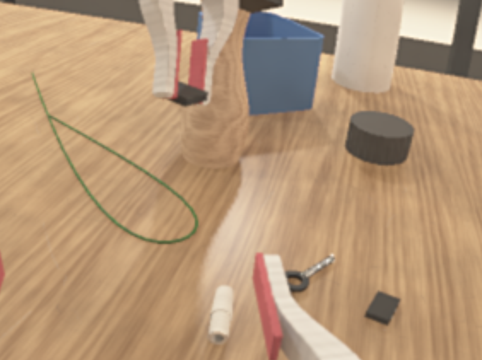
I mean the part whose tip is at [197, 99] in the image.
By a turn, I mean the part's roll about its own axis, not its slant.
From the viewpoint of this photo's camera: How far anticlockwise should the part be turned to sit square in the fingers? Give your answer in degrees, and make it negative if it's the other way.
-19
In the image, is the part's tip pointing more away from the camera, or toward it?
toward
